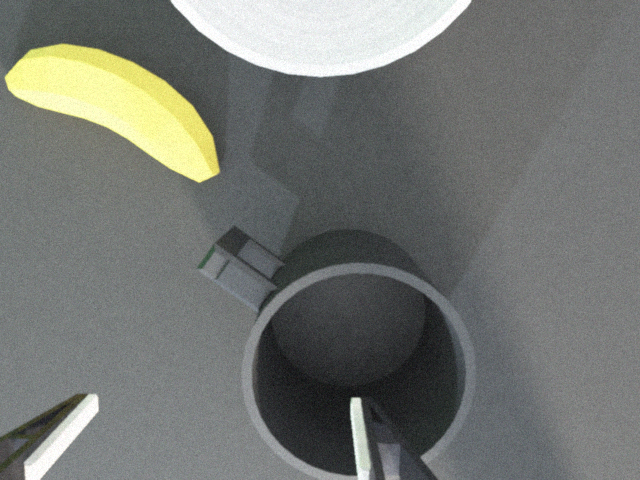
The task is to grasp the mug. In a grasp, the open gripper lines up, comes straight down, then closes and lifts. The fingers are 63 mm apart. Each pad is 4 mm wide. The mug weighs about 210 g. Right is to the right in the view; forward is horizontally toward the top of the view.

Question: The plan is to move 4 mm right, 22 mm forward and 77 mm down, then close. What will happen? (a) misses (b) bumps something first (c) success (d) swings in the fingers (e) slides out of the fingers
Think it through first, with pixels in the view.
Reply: Open fingertips: [185, 256] and [351, 258]
Their height above the table: 58 mm
Way in: a finger hits the mug at [360, 274].
Answer: b

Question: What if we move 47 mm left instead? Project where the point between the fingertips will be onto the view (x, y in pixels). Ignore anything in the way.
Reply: [37, 403]

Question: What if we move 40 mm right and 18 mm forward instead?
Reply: [385, 334]

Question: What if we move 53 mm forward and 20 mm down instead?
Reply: [231, 186]
